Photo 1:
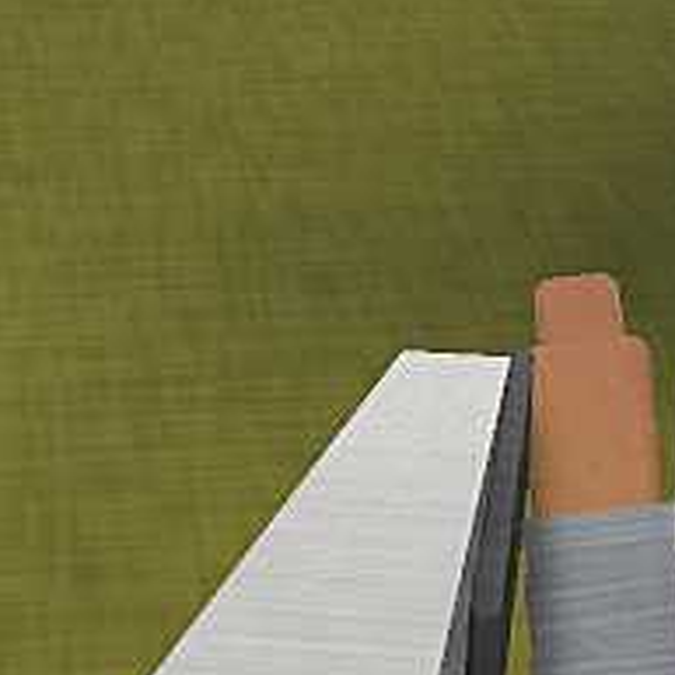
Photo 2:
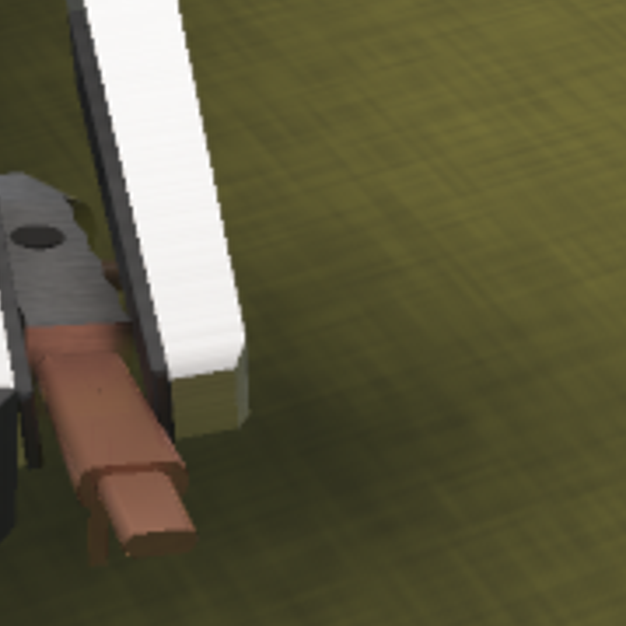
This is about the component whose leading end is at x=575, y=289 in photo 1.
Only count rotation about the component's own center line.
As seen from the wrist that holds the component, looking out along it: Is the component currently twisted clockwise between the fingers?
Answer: No
